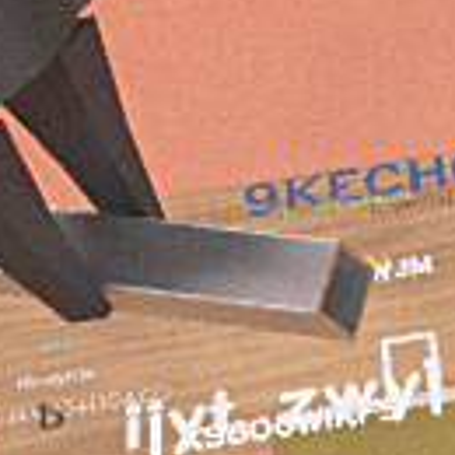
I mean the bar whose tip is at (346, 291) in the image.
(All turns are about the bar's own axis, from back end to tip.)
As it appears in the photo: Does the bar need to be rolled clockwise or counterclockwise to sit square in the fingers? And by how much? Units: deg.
Clockwise, 27°
